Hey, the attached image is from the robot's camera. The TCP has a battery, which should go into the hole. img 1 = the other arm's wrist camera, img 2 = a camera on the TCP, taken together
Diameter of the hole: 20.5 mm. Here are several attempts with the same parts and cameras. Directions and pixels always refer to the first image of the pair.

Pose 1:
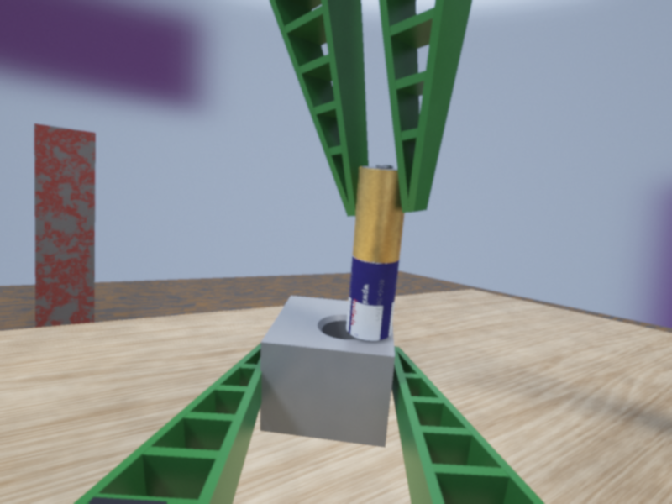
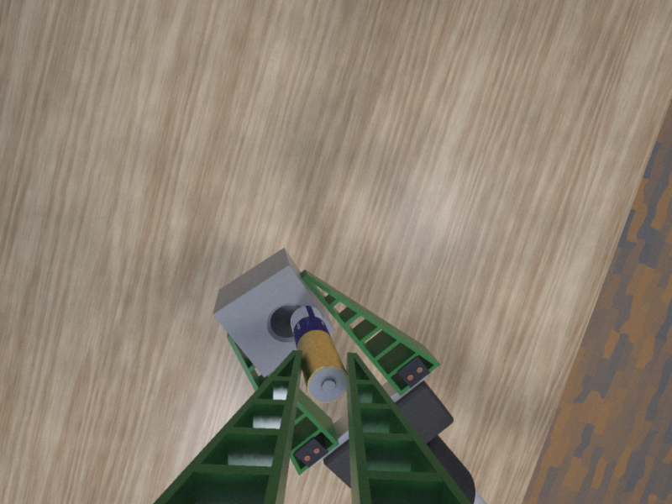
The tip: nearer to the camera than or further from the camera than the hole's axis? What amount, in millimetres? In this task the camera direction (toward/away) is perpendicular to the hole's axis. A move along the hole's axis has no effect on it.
4.4 mm nearer
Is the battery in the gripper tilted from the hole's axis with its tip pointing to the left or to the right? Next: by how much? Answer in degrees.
0.7° left
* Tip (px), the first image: (368, 330)
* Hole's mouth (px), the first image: (346, 326)
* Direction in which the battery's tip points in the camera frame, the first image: [-0.06, 0.96, 0.26]

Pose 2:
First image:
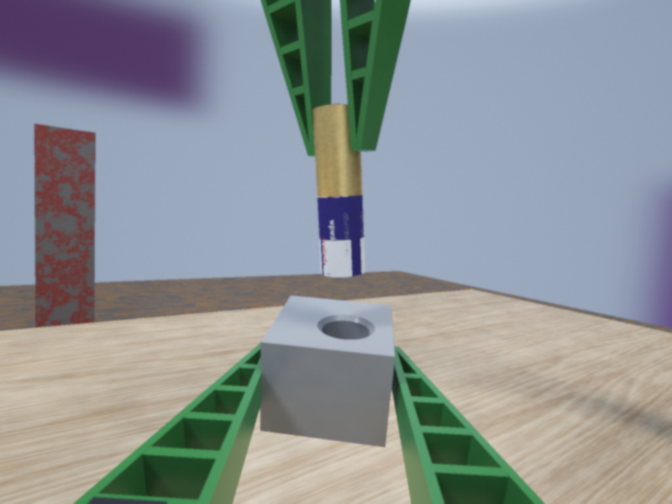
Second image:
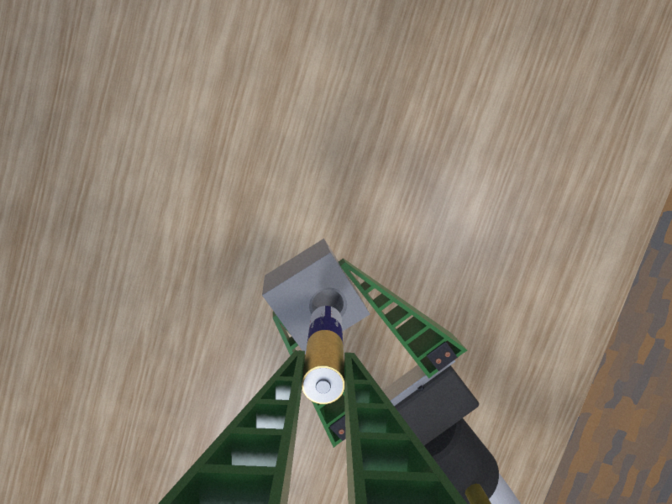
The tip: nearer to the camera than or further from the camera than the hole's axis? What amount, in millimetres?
2.7 mm further
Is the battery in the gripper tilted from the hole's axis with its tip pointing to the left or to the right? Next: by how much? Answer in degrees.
5.9° right
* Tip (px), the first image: (342, 272)
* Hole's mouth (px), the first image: (346, 326)
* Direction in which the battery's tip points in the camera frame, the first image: [0.04, 0.99, 0.16]

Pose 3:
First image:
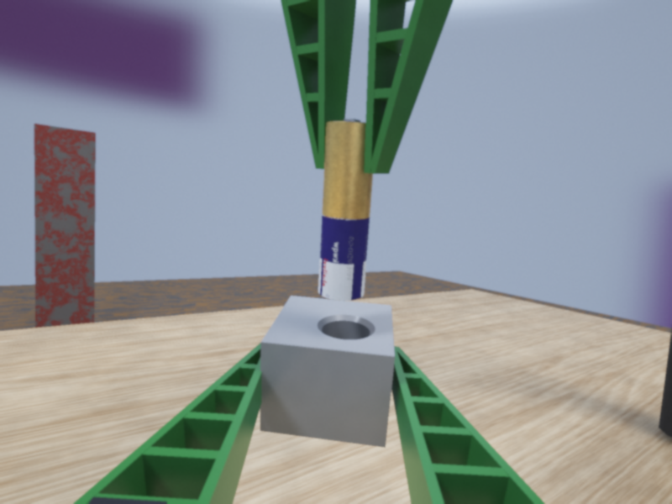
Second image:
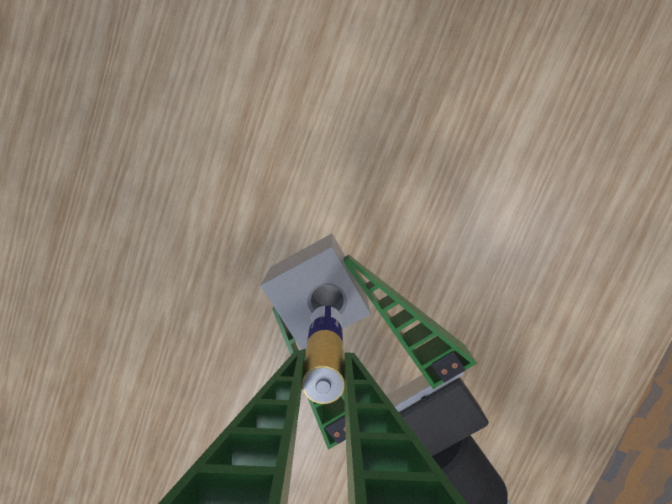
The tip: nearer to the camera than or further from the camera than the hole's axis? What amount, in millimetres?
4.0 mm nearer
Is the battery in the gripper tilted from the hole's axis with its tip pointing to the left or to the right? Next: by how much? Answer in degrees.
0.0°
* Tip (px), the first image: (341, 293)
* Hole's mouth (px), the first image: (346, 326)
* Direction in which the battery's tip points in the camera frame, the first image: [-0.05, 0.97, 0.25]

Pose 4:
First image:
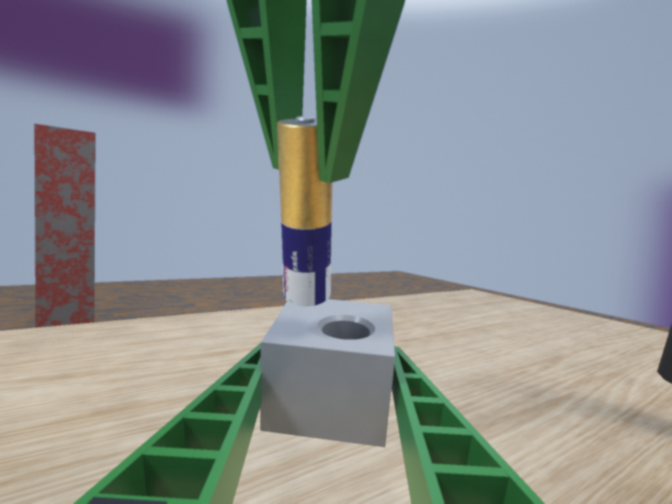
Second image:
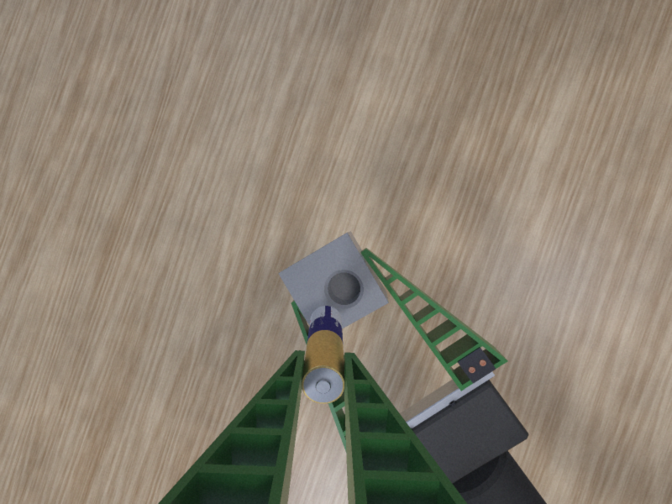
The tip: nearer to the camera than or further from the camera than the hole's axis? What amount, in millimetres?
6.8 mm nearer
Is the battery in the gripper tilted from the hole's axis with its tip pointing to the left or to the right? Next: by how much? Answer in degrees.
1.7° right
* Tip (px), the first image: (307, 294)
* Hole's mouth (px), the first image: (346, 326)
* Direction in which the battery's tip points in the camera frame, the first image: [-0.02, 0.90, 0.44]

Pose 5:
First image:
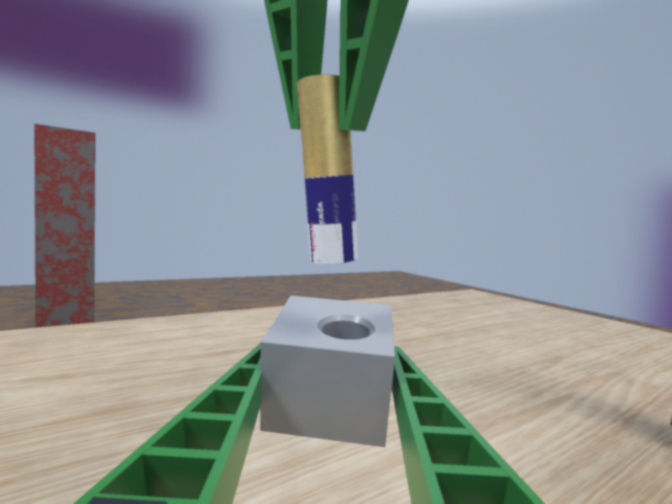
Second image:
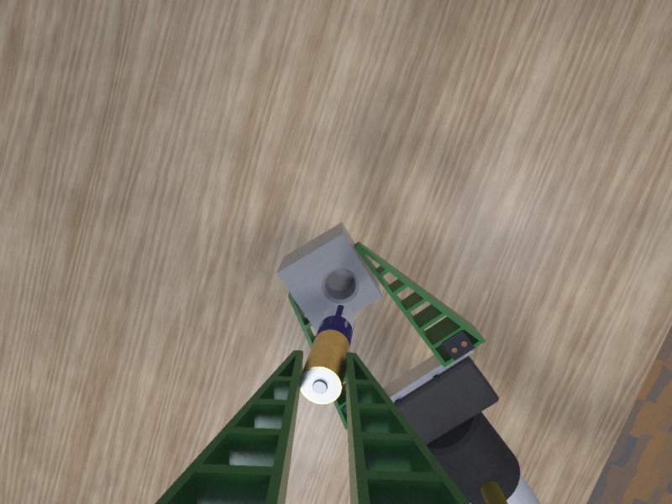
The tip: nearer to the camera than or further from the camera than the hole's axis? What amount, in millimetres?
6.9 mm nearer
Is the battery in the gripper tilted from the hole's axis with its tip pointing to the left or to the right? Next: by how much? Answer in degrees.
7.0° right
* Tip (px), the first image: (334, 259)
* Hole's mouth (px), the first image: (346, 326)
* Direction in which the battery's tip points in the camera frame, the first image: [0.06, 0.98, 0.18]

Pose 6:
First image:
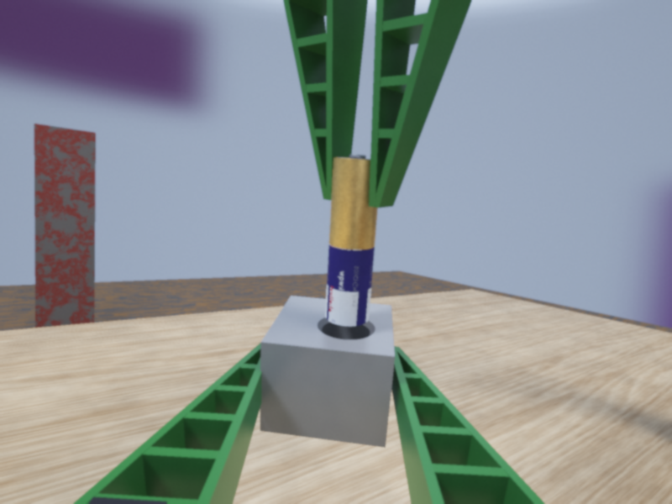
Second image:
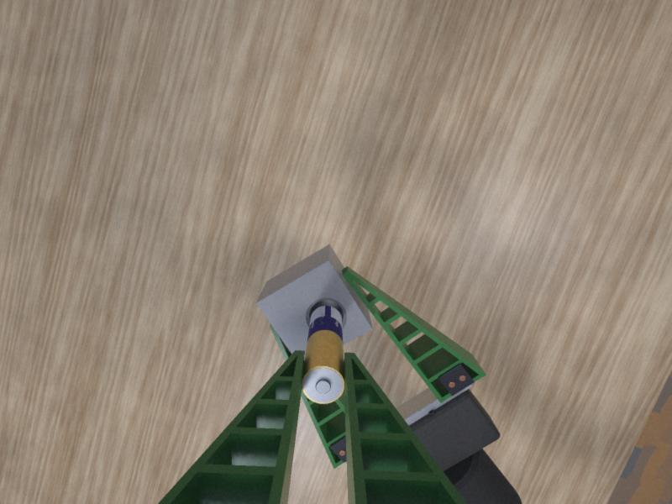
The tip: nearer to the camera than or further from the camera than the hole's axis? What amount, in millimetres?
0.0 mm
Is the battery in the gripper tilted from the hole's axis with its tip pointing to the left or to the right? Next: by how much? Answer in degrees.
0.0°
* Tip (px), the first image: (346, 317)
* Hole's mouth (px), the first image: (346, 326)
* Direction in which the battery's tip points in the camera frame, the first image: [-0.05, 0.97, 0.25]
